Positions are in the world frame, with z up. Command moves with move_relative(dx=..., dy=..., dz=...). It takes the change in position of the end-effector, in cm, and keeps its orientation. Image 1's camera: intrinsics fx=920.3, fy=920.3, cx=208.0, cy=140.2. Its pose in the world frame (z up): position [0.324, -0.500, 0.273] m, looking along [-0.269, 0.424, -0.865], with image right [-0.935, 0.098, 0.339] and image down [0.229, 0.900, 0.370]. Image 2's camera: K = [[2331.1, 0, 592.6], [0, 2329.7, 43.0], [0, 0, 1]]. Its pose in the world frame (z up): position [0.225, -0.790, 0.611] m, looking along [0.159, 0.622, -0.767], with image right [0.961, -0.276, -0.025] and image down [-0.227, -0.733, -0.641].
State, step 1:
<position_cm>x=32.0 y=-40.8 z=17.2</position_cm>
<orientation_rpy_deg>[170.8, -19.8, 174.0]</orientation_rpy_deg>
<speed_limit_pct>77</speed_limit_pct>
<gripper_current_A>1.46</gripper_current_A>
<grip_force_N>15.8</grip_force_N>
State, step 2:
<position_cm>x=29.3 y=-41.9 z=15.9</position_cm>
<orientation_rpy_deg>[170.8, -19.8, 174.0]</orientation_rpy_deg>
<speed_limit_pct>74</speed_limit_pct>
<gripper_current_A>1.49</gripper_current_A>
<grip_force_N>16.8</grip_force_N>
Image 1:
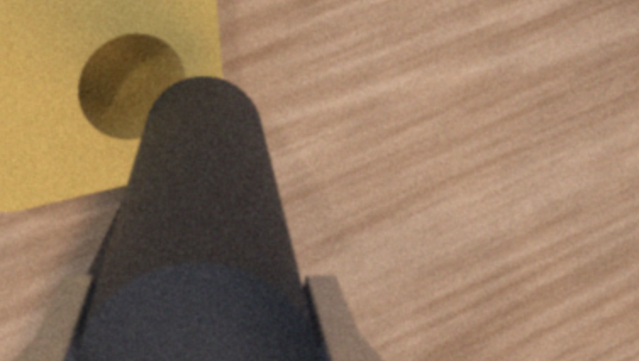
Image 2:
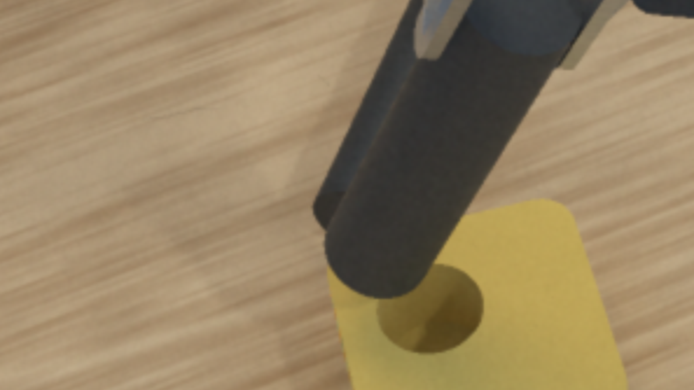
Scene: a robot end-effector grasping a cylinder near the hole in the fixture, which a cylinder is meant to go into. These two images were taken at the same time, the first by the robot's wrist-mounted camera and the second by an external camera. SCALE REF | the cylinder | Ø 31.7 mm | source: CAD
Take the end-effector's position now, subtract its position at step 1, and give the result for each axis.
x=-2.7 y=-1.1 z=-1.3

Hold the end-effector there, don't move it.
move_relative(dx=0.0, dy=0.0, dz=0.0)
